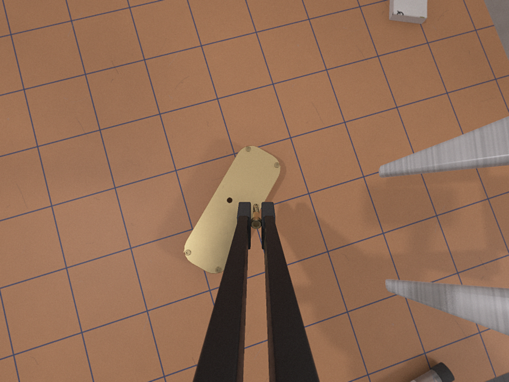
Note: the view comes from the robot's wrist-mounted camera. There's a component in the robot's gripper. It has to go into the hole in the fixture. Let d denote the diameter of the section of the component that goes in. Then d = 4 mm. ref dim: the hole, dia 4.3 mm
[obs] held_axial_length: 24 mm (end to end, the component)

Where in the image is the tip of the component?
[256, 206]

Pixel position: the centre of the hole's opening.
[229, 200]

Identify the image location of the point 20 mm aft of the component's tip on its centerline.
[256, 220]

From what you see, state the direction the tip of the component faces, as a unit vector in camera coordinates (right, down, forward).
[0.00, -0.37, 0.93]

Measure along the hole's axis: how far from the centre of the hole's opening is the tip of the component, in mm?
Unclear when looking along the axis: probably 25 to 49 mm. A side view would settle it.

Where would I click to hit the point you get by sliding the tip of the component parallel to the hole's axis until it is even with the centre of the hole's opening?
[253, 208]

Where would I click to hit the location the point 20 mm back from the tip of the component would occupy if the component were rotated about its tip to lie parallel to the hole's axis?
[258, 203]

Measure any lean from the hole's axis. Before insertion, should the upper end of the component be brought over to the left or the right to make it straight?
right

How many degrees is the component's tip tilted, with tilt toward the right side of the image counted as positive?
3.2°

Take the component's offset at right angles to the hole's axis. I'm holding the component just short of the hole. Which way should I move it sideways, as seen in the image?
Left.

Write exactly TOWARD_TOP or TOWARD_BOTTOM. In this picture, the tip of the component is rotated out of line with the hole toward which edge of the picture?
TOWARD_TOP

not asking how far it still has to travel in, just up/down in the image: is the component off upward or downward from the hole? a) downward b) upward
a
